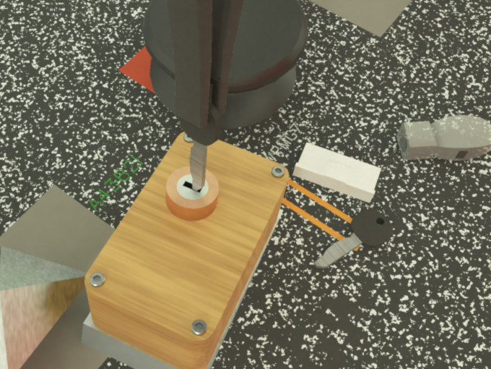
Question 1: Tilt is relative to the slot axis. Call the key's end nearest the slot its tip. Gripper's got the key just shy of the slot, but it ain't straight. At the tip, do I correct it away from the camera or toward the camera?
Away

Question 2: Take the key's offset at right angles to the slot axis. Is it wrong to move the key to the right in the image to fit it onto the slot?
Yes

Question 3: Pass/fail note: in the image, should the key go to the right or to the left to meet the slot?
To the left

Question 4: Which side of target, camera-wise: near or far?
Near.

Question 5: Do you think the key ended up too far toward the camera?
Yes

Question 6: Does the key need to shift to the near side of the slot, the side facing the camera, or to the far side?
far

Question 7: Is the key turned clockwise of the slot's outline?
Yes.
